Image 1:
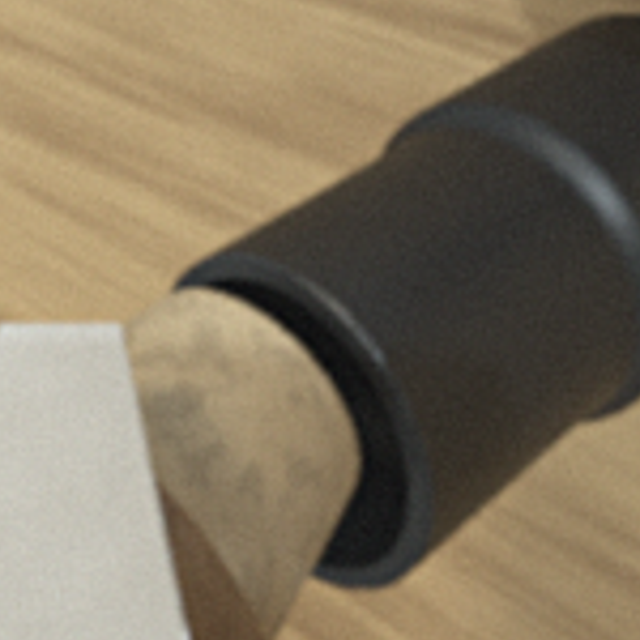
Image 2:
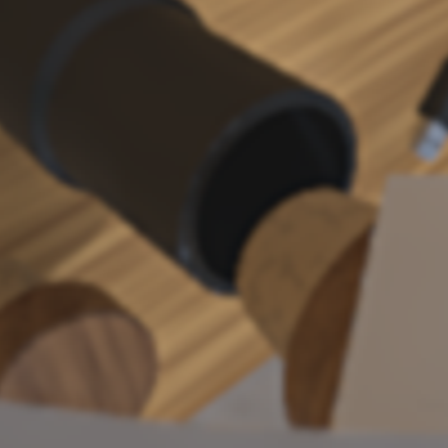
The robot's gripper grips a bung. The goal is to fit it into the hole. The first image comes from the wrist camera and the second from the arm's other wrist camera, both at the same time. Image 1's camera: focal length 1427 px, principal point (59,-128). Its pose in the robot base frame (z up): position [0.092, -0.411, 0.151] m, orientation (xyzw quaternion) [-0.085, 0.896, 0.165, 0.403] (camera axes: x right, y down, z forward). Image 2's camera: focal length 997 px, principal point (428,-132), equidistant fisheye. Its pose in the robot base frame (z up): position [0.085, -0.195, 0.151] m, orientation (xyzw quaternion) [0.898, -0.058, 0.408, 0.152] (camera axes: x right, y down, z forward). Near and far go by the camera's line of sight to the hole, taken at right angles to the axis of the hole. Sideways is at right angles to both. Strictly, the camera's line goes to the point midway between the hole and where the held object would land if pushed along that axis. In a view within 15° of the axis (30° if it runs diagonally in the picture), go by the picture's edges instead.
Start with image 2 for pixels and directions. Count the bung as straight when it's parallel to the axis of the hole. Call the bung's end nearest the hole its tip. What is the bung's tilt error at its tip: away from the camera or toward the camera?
The tip is off by 11° away from the camera.
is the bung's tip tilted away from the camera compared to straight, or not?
yes
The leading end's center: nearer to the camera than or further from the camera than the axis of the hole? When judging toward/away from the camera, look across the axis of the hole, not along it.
Further
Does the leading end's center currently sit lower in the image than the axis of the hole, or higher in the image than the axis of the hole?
Lower
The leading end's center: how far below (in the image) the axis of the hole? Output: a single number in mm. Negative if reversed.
6
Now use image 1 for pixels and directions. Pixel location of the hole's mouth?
(282,421)
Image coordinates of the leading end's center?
(246,399)
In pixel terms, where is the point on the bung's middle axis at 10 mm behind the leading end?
(189,462)
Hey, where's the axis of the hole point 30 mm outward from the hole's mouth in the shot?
(82,564)
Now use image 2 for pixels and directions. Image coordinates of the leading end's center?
(307,264)
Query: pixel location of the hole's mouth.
(277,197)
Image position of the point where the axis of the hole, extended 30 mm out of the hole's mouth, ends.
(412,283)
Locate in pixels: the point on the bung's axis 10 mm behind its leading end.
(344,290)
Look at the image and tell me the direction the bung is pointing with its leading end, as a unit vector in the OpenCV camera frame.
[-0.66, -0.11, 0.74]
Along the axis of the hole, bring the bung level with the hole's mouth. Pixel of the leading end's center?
(274,241)
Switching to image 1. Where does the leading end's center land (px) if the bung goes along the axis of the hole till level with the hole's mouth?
(298,364)
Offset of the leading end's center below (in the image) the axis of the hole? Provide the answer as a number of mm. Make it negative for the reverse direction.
-4
